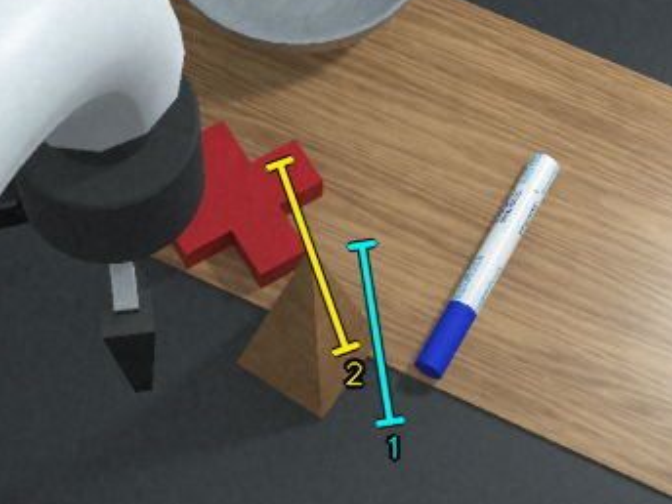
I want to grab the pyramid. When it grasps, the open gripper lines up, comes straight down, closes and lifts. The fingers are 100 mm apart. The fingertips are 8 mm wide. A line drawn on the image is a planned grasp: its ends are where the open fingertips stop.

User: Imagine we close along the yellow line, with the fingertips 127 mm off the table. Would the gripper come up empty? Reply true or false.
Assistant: false
